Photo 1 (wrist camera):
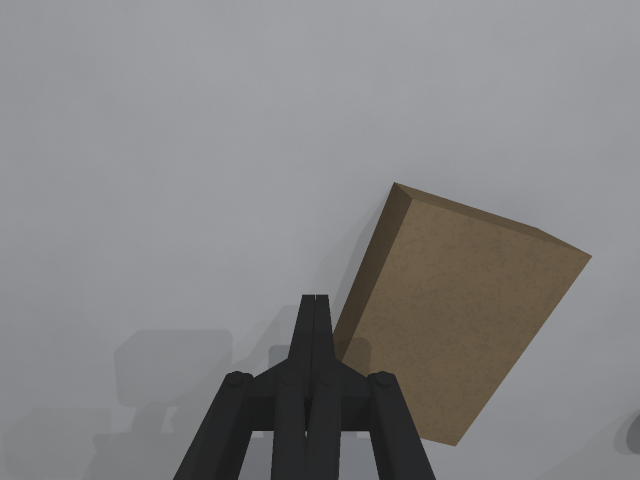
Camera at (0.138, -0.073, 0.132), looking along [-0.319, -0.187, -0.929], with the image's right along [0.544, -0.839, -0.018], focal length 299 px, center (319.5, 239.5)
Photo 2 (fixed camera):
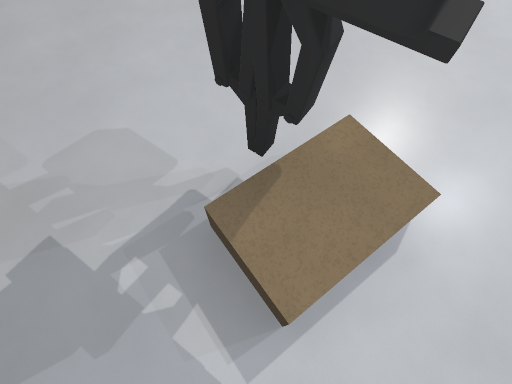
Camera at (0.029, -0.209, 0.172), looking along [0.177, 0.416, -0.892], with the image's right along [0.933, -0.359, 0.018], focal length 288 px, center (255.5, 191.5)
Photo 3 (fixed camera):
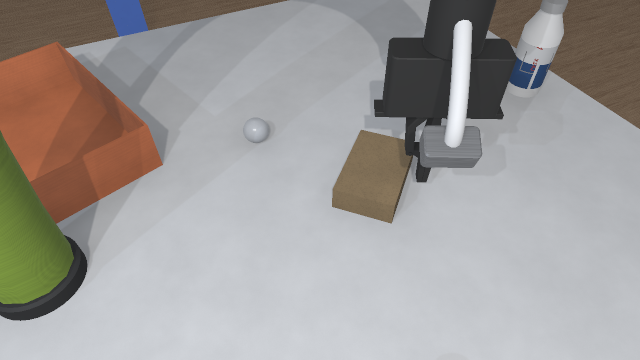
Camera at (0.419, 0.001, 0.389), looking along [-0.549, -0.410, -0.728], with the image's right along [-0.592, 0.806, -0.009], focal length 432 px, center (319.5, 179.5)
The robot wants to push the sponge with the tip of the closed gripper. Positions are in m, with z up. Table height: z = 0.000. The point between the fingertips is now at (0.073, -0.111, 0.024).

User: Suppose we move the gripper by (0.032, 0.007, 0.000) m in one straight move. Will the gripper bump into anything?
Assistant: No

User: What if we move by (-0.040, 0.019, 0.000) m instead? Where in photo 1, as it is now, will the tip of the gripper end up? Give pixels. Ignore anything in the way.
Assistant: (232, 349)

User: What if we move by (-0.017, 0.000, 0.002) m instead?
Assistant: (294, 337)

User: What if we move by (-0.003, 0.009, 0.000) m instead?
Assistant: (293, 303)

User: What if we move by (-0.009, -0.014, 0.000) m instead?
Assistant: (331, 337)

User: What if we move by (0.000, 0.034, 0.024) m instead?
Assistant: (226, 301)
